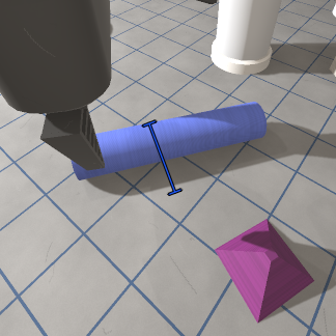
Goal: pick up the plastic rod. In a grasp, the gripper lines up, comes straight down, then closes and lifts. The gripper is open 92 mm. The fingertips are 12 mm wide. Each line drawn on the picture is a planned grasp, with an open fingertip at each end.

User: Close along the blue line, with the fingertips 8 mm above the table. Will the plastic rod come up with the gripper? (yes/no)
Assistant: yes
